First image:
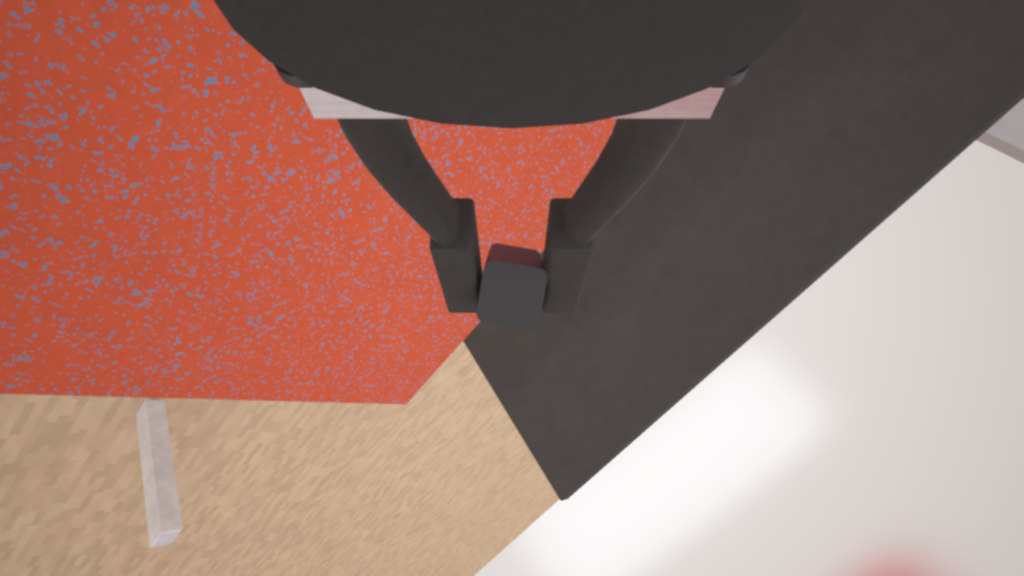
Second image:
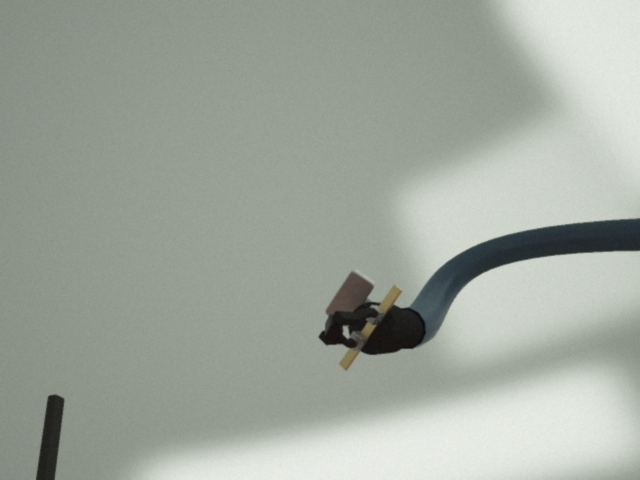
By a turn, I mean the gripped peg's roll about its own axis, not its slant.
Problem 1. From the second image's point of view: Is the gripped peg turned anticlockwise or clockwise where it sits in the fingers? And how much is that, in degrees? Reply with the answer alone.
Anticlockwise, 10°
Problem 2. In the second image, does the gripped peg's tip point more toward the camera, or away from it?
Toward
